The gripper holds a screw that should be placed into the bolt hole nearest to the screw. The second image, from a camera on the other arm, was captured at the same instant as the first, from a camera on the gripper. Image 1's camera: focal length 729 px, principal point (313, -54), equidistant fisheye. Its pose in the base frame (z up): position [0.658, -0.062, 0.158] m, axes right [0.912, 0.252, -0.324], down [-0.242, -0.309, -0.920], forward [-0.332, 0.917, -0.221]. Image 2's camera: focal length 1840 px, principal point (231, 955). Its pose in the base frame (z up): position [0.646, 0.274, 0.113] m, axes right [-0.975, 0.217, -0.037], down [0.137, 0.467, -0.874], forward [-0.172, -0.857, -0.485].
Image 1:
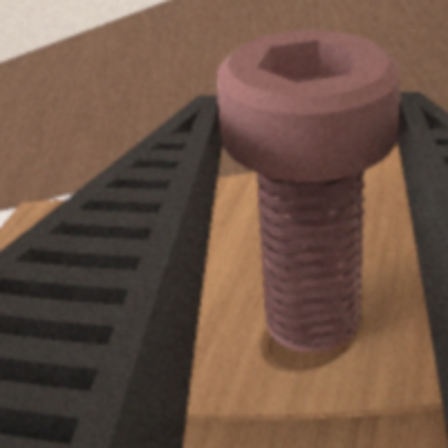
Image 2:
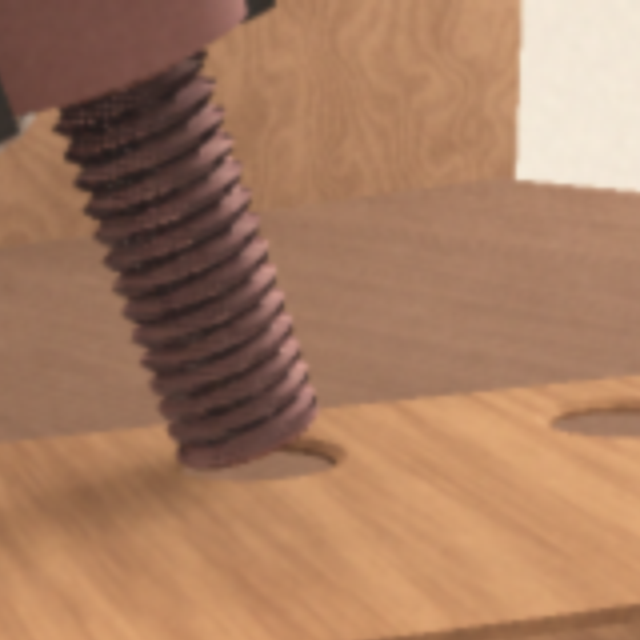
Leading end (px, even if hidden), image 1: (313, 321)
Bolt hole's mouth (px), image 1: (312, 332)
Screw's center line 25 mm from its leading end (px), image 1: (311, 229)
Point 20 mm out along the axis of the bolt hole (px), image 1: (279, 264)
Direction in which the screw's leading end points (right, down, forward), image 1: [0.01, 0.96, 0.26]
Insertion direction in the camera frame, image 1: [0.32, 0.92, 0.22]
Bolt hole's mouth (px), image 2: (257, 457)
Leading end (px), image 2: (248, 435)
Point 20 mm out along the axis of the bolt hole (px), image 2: (252, 295)
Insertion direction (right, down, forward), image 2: [0.04, 0.87, 0.49]
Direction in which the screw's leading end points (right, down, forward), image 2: [0.32, 0.76, 0.56]
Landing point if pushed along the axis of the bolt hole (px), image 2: (249, 459)
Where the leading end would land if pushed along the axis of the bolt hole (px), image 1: (317, 331)

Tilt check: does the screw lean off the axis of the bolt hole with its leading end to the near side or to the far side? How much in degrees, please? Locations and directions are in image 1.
7.2 degrees to the far side

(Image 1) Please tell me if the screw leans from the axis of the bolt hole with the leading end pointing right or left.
Left

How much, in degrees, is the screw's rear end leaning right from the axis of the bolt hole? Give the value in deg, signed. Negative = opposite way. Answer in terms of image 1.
16.8

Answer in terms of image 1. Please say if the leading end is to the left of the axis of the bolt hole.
No
